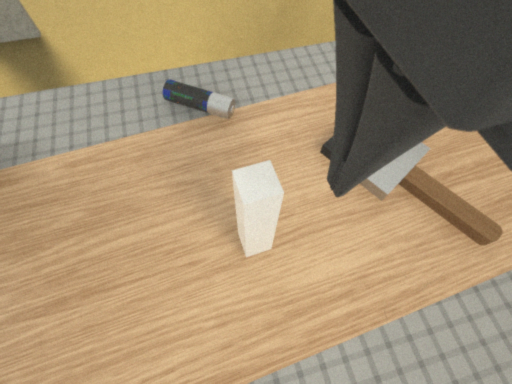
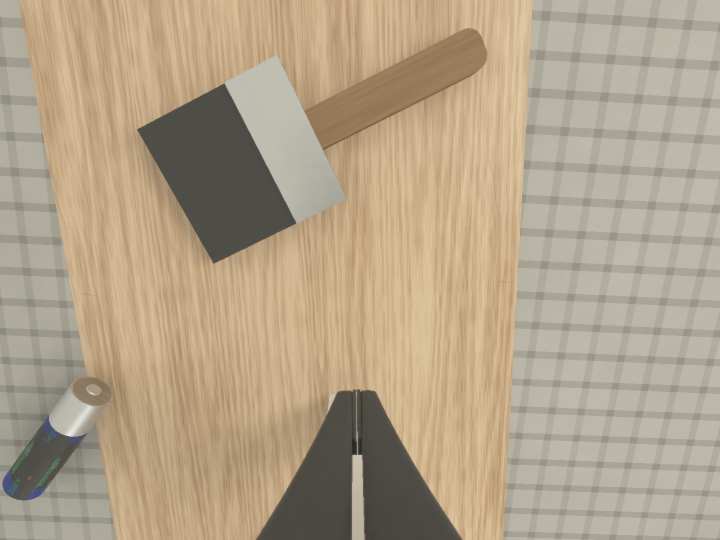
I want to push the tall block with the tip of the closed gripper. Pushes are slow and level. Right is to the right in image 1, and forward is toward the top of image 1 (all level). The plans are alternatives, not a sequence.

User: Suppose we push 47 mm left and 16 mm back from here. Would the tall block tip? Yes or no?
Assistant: Yes

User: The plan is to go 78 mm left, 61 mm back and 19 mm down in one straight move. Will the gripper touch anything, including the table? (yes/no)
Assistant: yes

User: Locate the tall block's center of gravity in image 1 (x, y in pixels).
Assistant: (255, 218)

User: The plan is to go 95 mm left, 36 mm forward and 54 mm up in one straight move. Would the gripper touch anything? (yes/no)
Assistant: no
